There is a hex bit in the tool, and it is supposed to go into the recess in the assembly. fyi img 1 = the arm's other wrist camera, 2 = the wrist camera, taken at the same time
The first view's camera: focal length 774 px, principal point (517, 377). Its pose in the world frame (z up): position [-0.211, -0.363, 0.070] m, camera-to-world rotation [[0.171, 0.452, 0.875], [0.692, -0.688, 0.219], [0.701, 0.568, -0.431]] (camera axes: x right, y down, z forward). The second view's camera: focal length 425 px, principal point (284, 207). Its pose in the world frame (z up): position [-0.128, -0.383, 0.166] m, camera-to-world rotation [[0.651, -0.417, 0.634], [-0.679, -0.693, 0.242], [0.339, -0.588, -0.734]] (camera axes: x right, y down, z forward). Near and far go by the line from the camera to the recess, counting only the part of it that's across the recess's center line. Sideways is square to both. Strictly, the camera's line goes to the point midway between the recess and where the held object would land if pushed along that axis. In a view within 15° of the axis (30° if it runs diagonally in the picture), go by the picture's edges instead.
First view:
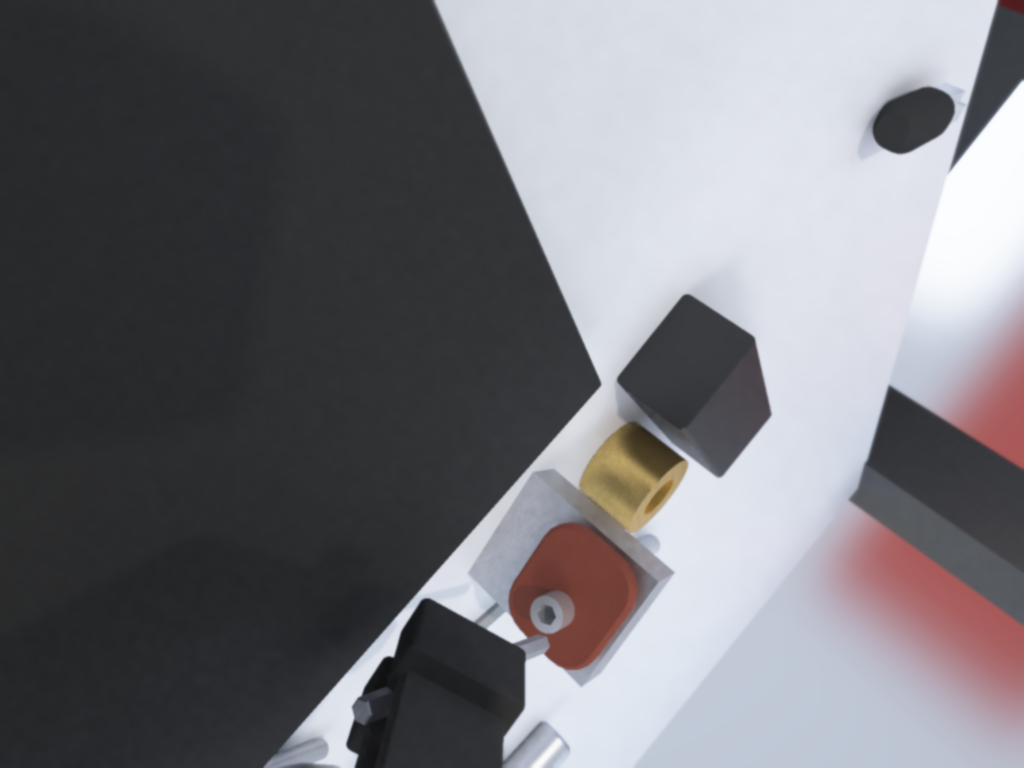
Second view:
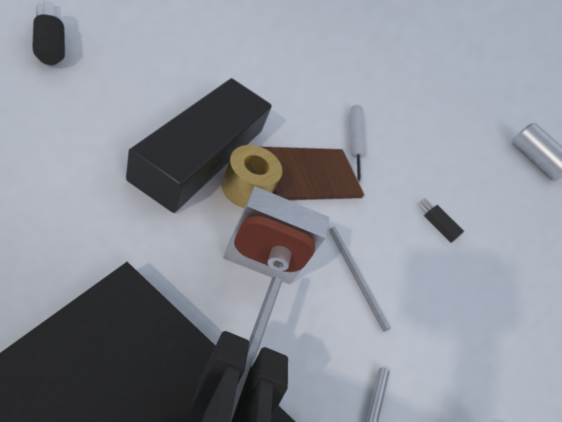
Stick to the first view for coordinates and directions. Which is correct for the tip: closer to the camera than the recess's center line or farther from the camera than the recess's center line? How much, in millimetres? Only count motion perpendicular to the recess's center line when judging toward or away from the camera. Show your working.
The first view: tip at (541, 643), recess at (546, 614)
The second view: tip at (277, 279), recess at (278, 264)
Let g be the gap along the axis, d the offset away from the first view's camera, and s the offset downward in the first view
s ≈ 4.9 mm
In the first view it looks 3.4 mm out along the axis: 0.52 g + 0.85 d - 0.02 s = 3.4
In the second view it looks 5.2 mm out along the axis: 0.83 g + 0.32 d - 0.47 s = 5.2
Solving: g = 9.8 mm, d = -1.9 mm
Answer: 1.9 mm closer
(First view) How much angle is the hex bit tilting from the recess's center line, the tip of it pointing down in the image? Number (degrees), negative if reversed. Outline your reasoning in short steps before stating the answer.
Tip at (541, 643)
50 mm back along its center line: (388, 700)
If it were straight, that would be at (387, 729)
The difference has a component of 25.0 px up in the image
At about 6.78 px/mm, that's 25.0 / 6.78 = 3.7 mm
Its back end leans asin(3.7 / 50) = 4° that way, so its tip points down in the image
Answer: 4
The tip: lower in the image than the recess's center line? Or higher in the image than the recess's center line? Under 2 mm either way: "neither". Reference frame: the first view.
lower
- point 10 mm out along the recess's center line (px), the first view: (524, 625)
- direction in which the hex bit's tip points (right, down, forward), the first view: [0.50, 0.12, 0.86]
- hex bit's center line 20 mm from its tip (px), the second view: (259, 328)
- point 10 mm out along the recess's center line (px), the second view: (272, 285)
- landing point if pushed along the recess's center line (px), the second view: (283, 257)
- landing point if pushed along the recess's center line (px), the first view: (563, 631)
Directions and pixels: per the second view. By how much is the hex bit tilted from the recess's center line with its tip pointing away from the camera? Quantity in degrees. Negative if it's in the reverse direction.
-2
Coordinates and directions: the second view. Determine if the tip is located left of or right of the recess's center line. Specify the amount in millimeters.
1.2 mm right
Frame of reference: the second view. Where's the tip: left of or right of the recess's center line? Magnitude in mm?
1.2 mm right
